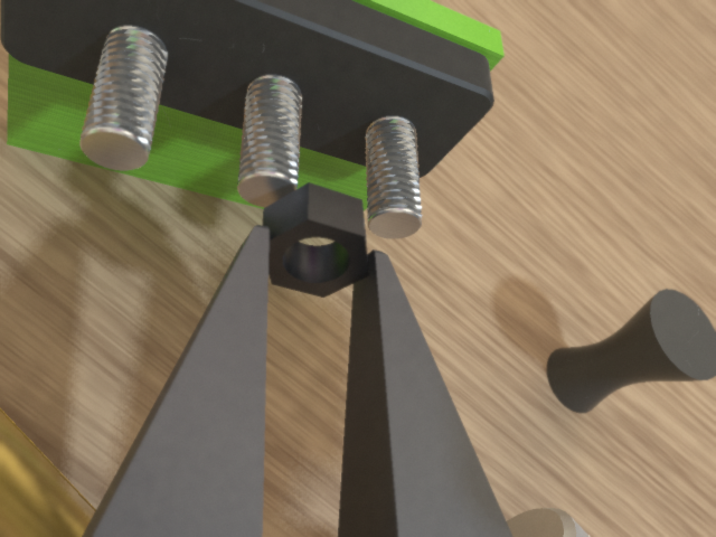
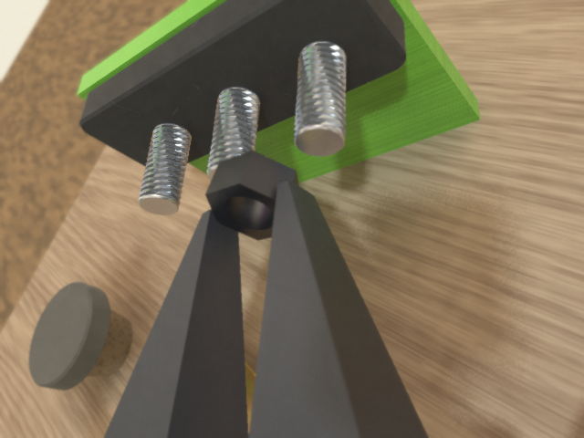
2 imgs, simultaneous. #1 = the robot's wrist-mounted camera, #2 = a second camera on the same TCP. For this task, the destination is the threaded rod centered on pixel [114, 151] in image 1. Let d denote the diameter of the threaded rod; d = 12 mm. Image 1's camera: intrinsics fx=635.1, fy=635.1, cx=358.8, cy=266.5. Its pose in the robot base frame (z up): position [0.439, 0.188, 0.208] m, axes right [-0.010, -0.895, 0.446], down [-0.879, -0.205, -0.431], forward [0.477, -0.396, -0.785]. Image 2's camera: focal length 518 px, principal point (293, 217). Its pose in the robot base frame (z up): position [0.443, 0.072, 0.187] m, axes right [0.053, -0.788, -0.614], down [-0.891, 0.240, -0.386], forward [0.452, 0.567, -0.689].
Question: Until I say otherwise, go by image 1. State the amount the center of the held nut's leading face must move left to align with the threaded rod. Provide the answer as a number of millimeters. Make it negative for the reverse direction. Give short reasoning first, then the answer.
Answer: Leading end at (316, 223), threaded rod at (114, 151)
Gap along the axis ≈ 3.8 mm
Pushed straight on, it lands at (317, 207)
Its miss has a component of 206.8 px right
Scale that way ≈ 5.4 px/mm
Offset = 206.8 / 5.4 = 38.3 mm
Answer: +38.3

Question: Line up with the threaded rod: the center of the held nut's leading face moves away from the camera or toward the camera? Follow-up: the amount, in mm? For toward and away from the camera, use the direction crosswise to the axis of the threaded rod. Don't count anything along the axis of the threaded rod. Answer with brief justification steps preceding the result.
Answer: Image 1: leading end at (316, 223), threaded rod at (114, 151)
Image 2: leading end at (261, 180), threaded rod at (158, 206)
Let g be the gap along the axis, d the offset away from image 1's camera, and s the offset to the right in image 1
s ≈ 38.3 mm
In image 1 it looks 3.9 mm out along the axis: 0.81 g + 0.58 d - 0.11 s = 3.9
In image 2 it looks 22.7 mm across the axis (right is positive): 0.93 d + 0.38 s = 22.7
Solving: g = 3.7 mm, d = 8.8 mm
Answer: Toward, 8.8 mm

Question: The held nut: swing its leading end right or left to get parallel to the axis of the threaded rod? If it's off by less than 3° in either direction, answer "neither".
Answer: neither

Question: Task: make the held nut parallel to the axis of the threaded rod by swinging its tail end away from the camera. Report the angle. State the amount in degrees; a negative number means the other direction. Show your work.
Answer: If it were straight, the held nut would be seen about 58° from end-on
It's seen about 44° from end-on
Its tail end leans 58 - 44 = 14° toward the camera, so its leading end points away from the camera
Answer: +14
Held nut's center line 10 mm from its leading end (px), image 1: (316, 260)
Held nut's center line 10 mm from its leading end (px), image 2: (249, 213)
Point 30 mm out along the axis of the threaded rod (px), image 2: (138, 307)
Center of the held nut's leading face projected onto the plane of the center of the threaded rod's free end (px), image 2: (262, 167)

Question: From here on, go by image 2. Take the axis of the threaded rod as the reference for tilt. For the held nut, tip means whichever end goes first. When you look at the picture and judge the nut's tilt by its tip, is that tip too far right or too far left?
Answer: The tip is too far right.

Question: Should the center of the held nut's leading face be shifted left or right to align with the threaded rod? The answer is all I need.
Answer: Left

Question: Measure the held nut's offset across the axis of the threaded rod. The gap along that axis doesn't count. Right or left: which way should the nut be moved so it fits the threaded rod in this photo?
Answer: left
